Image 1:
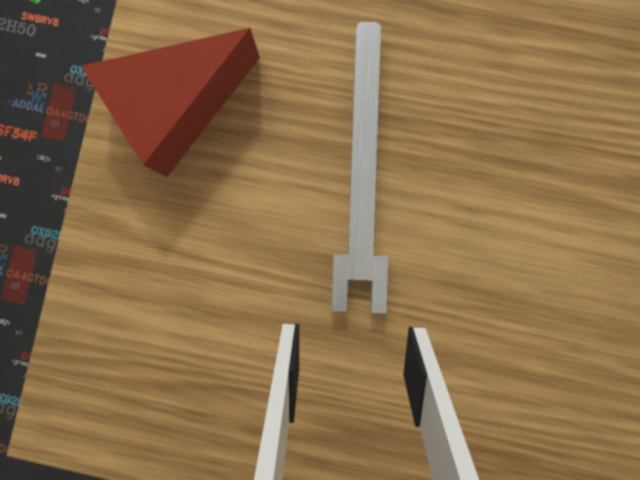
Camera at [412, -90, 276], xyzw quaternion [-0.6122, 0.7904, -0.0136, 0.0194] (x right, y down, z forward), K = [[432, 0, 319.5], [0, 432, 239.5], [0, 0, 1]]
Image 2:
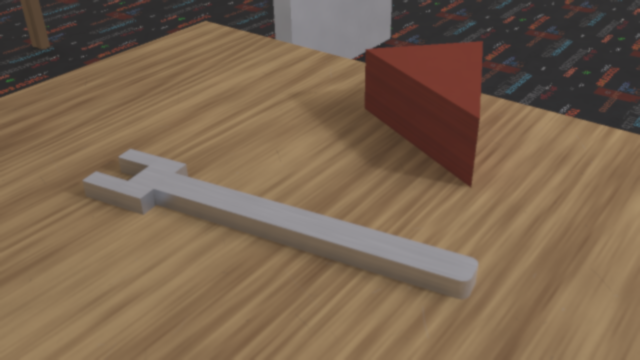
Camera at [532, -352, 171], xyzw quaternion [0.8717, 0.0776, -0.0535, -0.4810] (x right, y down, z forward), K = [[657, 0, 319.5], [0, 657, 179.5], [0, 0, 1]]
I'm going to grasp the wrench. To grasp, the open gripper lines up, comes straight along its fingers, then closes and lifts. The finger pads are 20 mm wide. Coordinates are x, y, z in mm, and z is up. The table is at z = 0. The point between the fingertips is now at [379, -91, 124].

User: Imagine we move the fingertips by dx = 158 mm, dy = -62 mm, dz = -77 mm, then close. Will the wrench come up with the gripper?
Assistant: No.

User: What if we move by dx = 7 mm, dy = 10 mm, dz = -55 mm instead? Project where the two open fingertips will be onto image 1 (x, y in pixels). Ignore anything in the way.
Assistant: [281, 315] and [359, 317]

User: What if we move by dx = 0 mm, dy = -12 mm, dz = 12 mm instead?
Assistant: [332, 346] and [448, 349]
